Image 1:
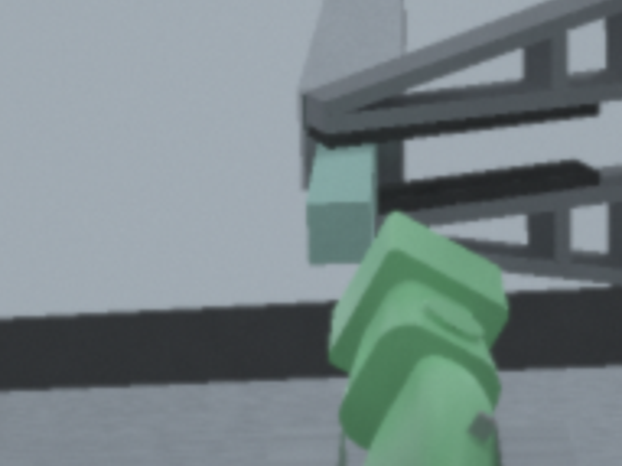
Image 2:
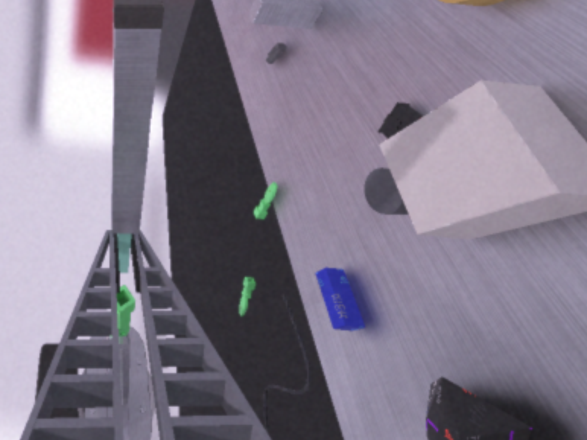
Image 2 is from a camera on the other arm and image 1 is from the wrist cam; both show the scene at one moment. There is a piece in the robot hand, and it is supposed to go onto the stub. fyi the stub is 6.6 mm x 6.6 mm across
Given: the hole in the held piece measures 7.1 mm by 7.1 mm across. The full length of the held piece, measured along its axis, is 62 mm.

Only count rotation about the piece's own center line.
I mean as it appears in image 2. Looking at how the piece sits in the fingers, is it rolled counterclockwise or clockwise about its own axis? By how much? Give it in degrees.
31 degrees counterclockwise

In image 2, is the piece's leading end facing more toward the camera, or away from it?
Toward

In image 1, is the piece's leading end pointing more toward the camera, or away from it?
Away
